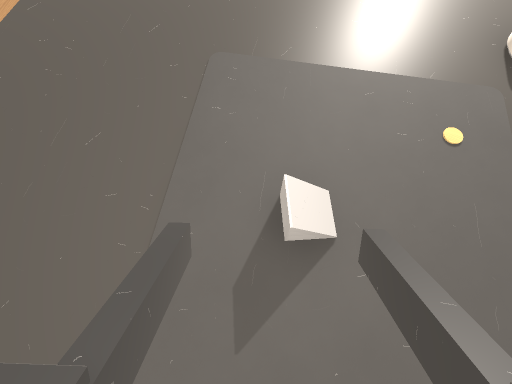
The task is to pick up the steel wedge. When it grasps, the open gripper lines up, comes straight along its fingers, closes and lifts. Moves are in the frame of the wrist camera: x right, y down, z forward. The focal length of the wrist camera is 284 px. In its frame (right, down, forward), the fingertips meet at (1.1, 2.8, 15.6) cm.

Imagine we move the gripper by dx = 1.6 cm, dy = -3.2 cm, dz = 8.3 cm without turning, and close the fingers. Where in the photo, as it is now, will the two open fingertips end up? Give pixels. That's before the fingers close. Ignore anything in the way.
(232, 184) and (342, 188)

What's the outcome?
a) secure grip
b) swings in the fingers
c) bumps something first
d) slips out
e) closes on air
b
